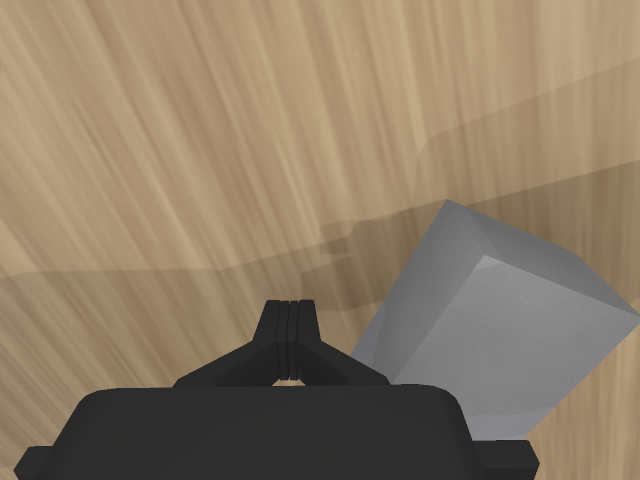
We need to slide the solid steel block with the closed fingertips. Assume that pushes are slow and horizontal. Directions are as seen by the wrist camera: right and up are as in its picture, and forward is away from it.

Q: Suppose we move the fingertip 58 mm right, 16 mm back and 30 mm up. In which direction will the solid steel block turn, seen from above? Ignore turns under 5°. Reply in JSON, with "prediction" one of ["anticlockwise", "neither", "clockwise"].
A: {"prediction": "clockwise"}

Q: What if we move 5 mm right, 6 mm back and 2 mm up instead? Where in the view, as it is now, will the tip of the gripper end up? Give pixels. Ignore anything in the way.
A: (306, 318)

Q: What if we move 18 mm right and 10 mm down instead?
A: (351, 353)
